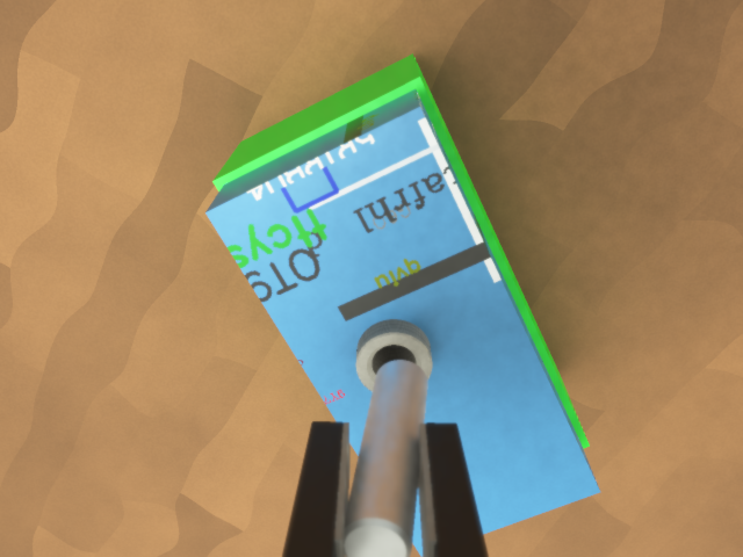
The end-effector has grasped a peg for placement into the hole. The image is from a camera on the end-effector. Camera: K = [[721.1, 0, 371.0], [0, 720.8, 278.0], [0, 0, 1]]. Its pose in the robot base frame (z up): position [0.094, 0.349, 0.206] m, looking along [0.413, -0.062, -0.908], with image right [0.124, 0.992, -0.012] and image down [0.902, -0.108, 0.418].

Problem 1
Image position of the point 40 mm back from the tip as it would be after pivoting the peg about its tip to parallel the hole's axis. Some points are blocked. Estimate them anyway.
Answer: [409, 538]
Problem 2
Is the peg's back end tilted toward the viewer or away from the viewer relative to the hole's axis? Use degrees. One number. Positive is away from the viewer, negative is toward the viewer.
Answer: +1
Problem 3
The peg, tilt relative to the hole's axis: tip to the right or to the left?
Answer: right
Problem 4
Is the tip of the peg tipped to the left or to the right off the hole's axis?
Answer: right
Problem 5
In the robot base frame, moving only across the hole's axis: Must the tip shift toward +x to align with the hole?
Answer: yes
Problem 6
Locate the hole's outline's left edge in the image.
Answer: [371, 367]
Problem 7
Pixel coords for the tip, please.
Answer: [401, 380]
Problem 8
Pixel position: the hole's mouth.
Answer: [394, 366]
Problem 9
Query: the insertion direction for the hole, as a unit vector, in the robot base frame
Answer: [0.00, 0.00, -1.00]
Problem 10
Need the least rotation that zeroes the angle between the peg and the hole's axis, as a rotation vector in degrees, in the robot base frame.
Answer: [-7, 0, 0]
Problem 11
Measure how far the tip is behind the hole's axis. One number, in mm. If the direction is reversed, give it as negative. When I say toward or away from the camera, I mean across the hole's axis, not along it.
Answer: -12.5
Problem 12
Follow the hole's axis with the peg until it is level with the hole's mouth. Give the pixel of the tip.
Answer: [398, 318]
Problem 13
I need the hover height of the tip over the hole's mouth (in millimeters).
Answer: 25.1 mm
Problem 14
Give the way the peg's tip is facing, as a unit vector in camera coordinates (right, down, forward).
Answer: [0.13, -0.43, 0.89]
